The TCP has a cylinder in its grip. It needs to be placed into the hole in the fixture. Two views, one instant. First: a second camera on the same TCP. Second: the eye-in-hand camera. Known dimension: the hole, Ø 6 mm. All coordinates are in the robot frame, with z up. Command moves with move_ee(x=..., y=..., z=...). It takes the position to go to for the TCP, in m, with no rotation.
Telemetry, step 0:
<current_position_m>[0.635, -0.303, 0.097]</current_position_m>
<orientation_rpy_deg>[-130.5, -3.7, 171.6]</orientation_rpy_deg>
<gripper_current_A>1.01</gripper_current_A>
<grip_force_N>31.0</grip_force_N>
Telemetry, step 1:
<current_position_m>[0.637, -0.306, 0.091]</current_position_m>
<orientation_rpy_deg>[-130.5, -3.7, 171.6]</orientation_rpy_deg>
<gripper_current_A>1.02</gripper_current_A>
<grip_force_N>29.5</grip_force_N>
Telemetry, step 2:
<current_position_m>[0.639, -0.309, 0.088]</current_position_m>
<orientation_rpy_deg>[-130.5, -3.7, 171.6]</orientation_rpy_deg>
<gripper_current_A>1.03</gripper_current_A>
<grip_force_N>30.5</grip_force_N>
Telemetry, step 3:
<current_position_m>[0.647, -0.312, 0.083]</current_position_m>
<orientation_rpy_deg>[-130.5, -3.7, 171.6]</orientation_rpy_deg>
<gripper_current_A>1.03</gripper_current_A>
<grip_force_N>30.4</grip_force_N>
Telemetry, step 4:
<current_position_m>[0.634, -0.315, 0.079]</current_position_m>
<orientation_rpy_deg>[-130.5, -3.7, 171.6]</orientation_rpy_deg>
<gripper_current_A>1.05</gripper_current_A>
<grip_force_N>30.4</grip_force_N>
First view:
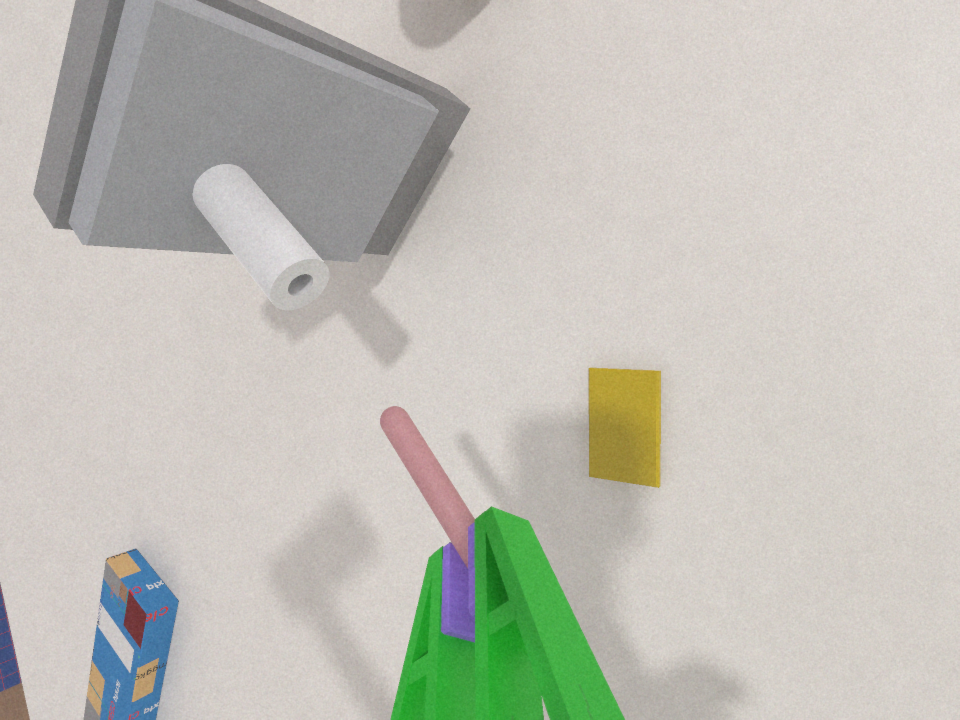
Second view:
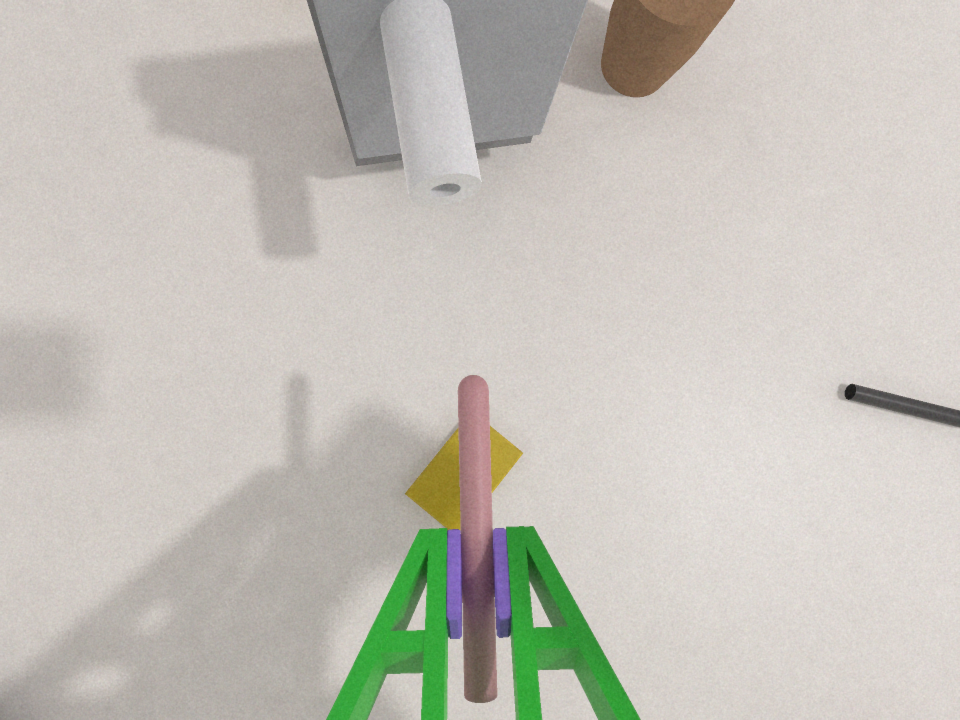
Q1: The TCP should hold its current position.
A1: move_ee(x=0.634, y=-0.315, z=0.079)
